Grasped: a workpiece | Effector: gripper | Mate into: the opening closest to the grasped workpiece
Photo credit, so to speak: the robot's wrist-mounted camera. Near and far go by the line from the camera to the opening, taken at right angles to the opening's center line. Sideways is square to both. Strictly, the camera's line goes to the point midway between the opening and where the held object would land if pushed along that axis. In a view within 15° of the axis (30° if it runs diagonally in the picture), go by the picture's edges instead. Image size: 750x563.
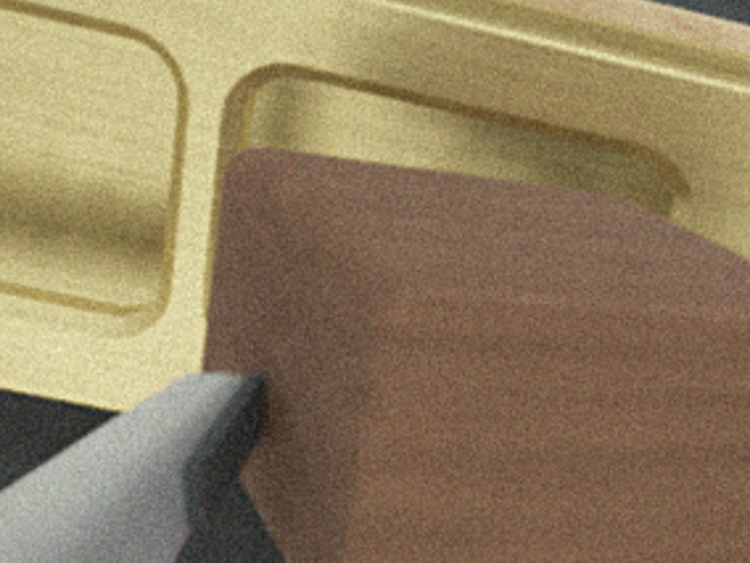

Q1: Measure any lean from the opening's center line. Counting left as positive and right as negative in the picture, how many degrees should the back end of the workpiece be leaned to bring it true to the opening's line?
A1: 24.7°
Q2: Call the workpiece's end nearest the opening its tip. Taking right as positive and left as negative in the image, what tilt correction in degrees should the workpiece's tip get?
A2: 24.7°
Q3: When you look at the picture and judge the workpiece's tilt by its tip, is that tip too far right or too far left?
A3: The tip is too far left.
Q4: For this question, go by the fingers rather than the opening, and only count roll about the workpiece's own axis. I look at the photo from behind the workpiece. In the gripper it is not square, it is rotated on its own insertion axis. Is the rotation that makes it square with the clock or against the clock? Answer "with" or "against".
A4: against
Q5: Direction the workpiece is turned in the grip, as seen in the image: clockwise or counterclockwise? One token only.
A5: clockwise
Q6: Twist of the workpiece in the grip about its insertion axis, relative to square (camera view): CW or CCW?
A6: CW
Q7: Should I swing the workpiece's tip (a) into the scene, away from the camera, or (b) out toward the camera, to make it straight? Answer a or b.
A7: b
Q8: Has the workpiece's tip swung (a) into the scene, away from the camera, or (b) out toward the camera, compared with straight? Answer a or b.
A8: a
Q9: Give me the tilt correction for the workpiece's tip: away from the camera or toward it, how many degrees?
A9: Toward the camera, 13.7°
